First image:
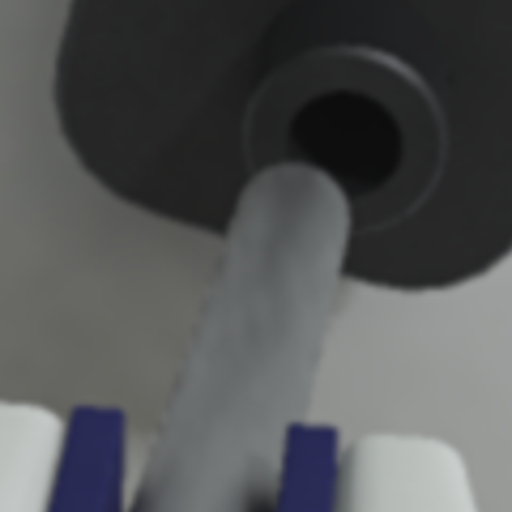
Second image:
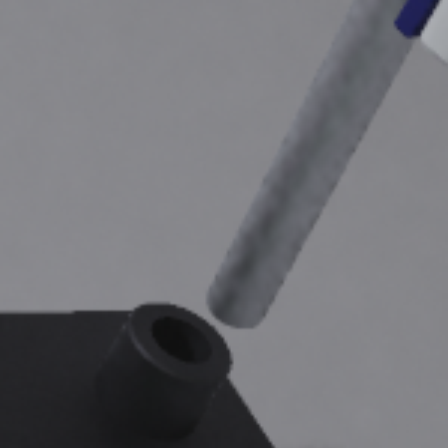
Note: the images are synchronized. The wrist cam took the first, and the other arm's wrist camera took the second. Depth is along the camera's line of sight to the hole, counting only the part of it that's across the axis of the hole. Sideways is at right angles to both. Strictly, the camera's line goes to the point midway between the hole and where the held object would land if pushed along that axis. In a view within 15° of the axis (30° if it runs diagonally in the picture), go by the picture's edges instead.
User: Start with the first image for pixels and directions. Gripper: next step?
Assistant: Swing the held pin's rear end 2 degrees right and 11 degrees farther from the camera, pivoting on its leading end. Shift the held pin 0.28 cm right and 0.17 cm closer to the camera. Then guide it straight in.
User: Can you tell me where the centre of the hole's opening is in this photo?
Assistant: (344, 144)
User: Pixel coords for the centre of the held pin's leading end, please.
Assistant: (292, 219)
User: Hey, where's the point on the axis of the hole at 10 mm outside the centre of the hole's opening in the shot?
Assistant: (337, 217)
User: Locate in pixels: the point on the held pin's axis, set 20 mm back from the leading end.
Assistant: (262, 326)
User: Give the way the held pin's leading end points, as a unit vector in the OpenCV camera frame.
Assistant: [0.05, -0.48, 0.88]
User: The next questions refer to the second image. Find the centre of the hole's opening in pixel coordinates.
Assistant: (181, 340)
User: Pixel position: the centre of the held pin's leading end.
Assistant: (235, 305)
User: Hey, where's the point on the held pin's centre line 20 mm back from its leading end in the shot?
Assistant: (299, 183)
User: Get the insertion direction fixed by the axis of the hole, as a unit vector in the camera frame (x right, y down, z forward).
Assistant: [-0.38, 0.69, 0.62]
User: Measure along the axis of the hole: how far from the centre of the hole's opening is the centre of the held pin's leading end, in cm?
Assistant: 0.79 cm
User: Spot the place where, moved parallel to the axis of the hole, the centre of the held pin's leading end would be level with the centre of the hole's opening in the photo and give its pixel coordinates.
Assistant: (205, 353)
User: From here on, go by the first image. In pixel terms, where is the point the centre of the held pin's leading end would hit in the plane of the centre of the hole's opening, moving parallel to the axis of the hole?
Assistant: (300, 162)
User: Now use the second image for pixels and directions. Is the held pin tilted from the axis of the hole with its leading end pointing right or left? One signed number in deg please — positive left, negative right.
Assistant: -3
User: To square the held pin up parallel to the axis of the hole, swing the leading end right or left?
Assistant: Left
